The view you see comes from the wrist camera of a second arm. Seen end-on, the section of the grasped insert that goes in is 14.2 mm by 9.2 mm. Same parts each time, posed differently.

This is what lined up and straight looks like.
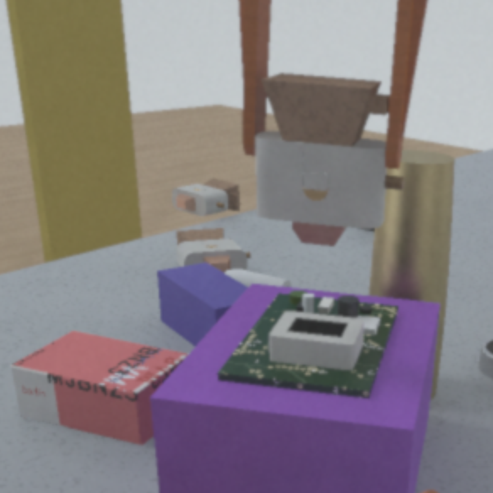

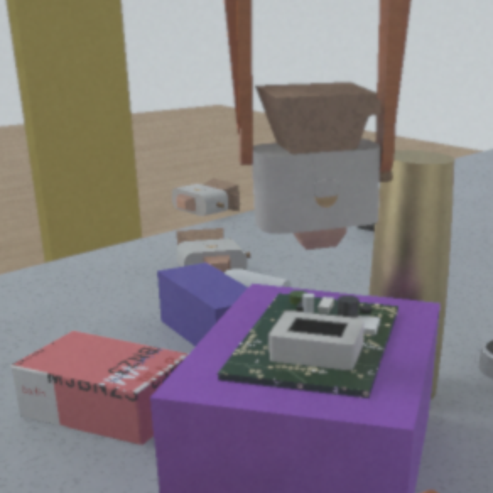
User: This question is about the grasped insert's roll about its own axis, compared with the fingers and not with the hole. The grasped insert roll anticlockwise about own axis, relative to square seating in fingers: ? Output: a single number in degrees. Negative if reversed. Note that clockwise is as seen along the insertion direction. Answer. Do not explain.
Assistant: 12
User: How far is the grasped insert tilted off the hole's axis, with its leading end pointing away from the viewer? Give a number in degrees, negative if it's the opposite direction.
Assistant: 3
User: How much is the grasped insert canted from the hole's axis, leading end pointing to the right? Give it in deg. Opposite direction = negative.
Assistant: 2
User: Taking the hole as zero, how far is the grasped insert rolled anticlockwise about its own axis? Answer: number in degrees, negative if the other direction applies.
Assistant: 32
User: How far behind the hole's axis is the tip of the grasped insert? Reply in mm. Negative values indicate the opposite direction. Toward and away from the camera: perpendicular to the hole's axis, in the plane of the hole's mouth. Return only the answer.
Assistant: 5.1
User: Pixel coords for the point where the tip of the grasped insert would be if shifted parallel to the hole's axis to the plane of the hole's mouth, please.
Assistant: [316, 320]
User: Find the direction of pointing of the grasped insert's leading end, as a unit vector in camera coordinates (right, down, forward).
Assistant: [-0.03, 0.86, 0.51]
